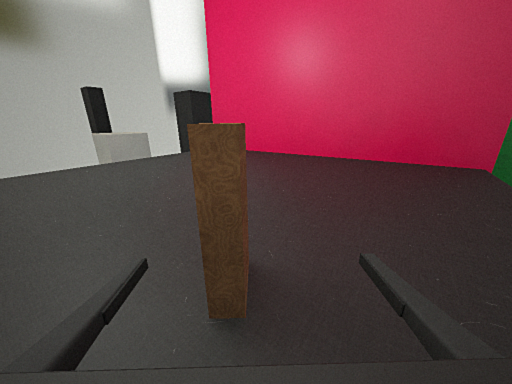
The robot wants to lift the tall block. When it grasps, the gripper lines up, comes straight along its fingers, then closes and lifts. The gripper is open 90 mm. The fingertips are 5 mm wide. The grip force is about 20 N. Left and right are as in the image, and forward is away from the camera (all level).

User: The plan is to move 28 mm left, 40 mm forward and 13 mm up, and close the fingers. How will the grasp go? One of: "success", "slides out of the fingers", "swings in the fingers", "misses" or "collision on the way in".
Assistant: success

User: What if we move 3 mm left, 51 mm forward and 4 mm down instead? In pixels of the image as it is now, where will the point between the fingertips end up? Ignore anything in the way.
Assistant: (251, 216)

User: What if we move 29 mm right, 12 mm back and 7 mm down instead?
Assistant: (330, 294)

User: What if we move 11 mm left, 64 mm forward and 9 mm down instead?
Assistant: (240, 214)

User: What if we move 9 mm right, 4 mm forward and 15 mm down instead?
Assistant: (273, 281)

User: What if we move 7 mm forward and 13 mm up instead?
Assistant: (253, 225)

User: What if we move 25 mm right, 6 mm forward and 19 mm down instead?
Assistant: (306, 284)

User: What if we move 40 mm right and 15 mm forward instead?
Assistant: (334, 240)

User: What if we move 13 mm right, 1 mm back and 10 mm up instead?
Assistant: (286, 241)
